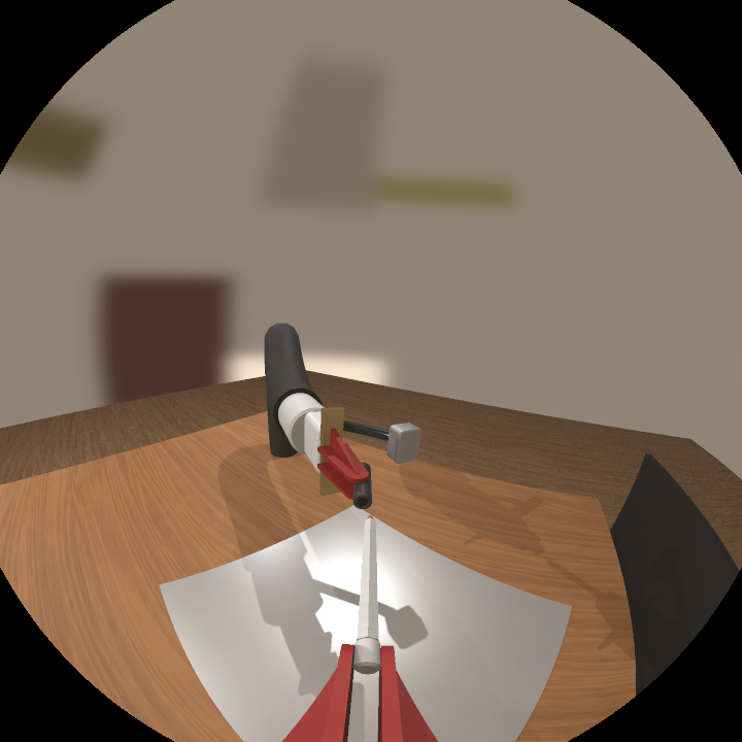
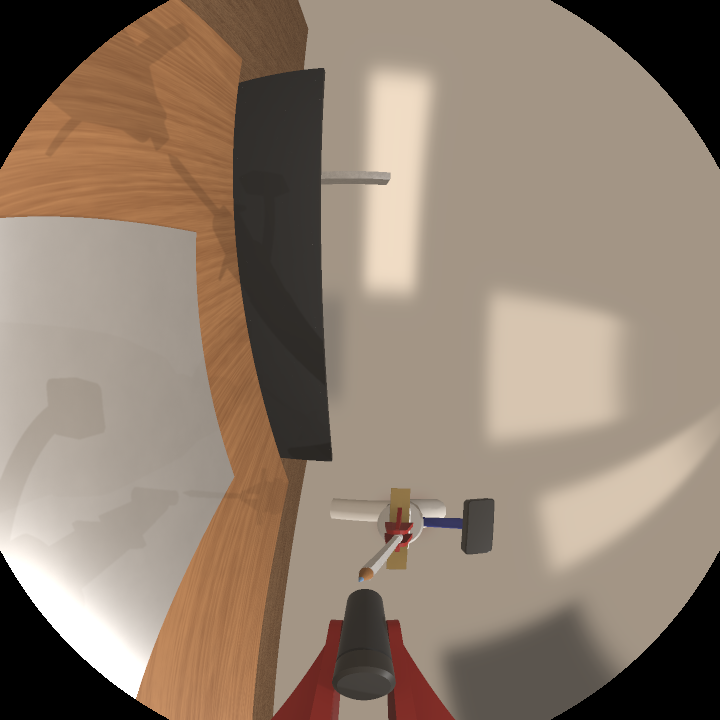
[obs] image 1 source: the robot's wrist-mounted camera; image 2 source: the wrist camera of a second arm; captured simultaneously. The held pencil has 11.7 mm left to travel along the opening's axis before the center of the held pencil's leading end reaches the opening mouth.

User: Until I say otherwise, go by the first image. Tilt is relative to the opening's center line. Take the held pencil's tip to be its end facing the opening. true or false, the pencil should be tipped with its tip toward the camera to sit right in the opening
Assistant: true
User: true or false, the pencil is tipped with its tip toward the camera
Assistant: false
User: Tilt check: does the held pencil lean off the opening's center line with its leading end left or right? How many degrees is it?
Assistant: 1.5° right
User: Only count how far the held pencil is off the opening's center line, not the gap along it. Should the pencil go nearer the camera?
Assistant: Yes
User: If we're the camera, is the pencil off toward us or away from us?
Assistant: away from us
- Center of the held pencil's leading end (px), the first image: (370, 515)
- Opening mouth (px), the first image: (362, 502)
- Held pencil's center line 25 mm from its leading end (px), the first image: (370, 531)
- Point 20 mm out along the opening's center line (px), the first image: (362, 519)
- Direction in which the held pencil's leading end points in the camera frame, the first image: [0.01, 0.11, 0.99]
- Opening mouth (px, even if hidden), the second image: (364, 602)
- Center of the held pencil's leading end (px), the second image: (359, 581)
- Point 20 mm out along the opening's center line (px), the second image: (364, 585)
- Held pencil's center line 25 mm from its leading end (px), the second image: (372, 567)
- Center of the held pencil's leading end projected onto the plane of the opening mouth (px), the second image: (358, 591)
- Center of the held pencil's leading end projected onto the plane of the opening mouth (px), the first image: (370, 505)
